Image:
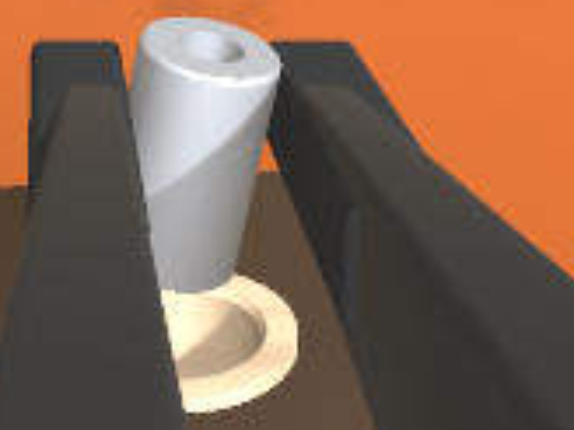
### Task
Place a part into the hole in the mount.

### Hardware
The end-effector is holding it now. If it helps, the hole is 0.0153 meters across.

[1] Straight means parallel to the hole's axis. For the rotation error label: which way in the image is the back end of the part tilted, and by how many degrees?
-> Right, 14°

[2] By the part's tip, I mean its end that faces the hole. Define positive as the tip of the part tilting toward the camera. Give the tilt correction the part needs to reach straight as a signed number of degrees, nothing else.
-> 3

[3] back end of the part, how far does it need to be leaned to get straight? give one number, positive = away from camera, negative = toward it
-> +3°

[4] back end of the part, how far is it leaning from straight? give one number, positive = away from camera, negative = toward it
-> -3°

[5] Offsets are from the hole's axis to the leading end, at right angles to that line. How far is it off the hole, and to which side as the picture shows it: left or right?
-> 0.9 mm to the left
